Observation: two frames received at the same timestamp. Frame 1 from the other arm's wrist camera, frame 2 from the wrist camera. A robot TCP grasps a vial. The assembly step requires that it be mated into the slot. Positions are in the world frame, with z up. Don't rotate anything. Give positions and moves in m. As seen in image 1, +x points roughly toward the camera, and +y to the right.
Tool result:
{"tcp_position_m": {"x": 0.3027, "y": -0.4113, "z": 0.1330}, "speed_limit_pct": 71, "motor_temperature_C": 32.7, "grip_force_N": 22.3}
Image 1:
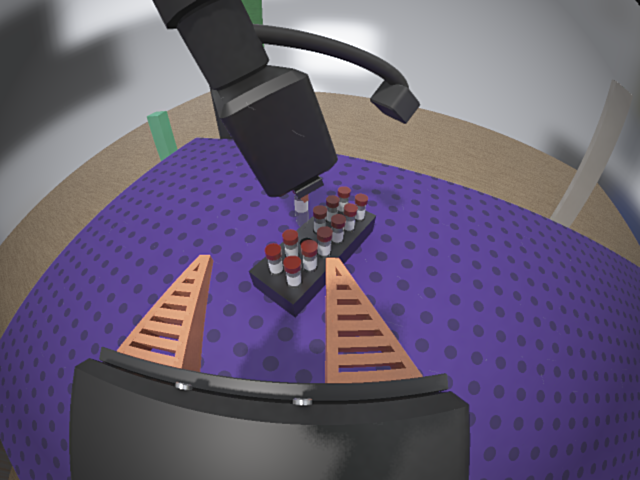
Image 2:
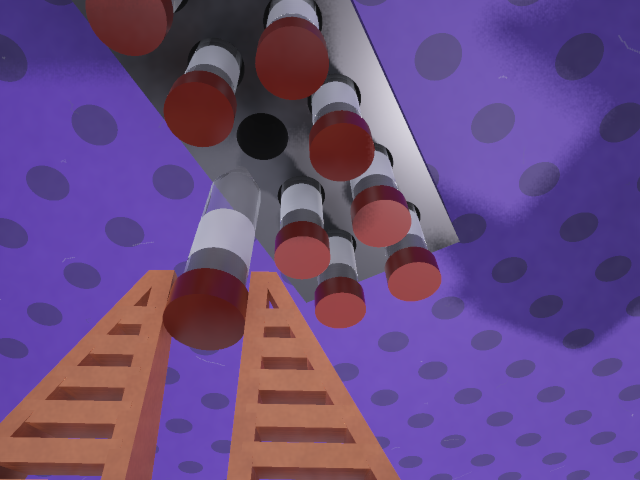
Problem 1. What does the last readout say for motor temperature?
32.7 C
